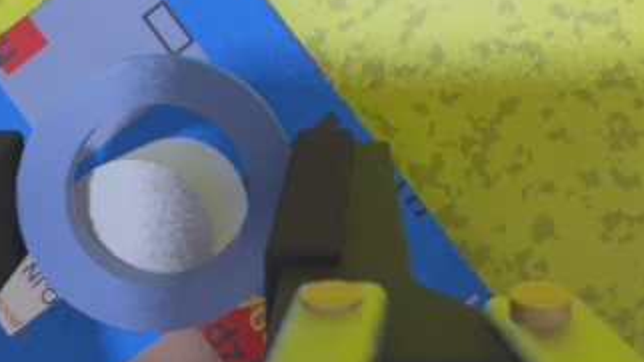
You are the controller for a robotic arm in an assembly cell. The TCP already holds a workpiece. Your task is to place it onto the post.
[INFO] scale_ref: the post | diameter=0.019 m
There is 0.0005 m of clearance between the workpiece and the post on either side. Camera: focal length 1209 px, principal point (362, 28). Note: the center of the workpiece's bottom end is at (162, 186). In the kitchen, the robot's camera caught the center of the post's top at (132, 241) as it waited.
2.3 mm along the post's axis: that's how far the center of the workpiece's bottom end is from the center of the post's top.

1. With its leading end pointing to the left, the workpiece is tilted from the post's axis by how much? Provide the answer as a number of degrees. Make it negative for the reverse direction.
8
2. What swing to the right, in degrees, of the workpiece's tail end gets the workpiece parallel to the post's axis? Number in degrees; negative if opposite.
-8
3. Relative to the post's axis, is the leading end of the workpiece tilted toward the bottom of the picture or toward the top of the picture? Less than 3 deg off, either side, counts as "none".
none
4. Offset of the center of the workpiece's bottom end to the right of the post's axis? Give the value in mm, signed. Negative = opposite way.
4.1
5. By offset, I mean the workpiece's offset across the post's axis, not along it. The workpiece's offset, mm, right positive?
4.1 mm
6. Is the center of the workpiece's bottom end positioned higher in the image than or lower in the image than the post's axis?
higher
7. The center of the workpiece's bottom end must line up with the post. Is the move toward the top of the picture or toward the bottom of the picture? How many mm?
6.8 mm down
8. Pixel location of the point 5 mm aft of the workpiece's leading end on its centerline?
(158, 193)
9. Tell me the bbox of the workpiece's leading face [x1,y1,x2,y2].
[28, 54, 295, 317]
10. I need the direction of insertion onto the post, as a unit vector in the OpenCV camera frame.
[0.07, -0.02, 1.00]
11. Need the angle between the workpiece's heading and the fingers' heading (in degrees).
12
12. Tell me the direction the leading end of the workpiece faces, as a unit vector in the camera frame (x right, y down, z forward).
[-0.07, -0.03, 1.00]
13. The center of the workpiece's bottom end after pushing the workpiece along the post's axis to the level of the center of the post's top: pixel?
(167, 183)
